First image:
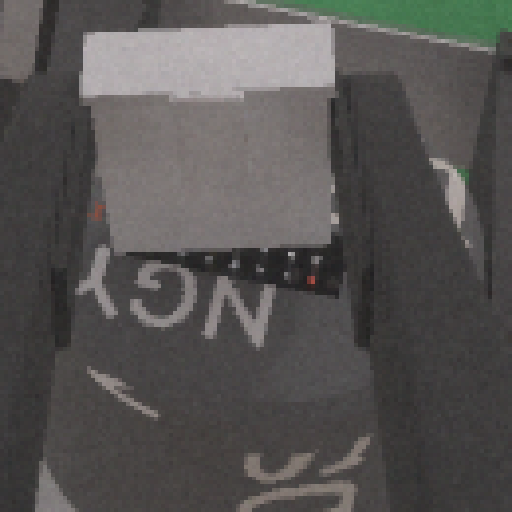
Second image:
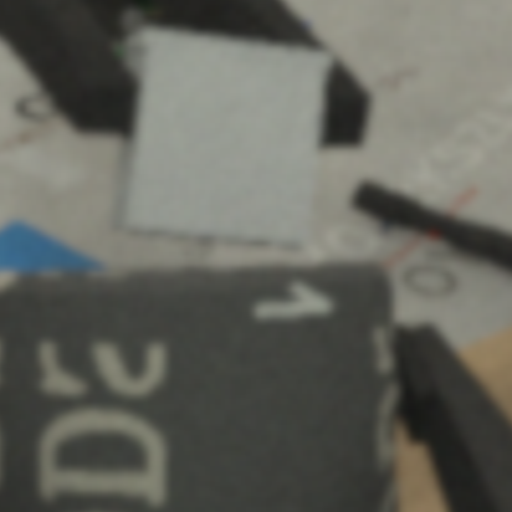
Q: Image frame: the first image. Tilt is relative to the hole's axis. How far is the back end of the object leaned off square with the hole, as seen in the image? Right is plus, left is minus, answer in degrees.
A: -8°
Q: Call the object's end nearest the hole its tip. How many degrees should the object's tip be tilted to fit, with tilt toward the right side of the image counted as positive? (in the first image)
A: -8°
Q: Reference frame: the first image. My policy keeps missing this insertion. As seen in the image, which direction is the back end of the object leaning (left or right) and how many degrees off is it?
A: Left, 8 degrees
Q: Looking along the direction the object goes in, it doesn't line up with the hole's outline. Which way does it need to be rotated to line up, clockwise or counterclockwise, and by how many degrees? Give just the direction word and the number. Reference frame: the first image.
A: clockwise 12
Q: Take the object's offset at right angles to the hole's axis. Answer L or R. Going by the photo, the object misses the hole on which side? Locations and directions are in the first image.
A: L
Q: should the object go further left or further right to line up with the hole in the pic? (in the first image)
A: further right
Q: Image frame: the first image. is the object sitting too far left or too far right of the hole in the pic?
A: too far left
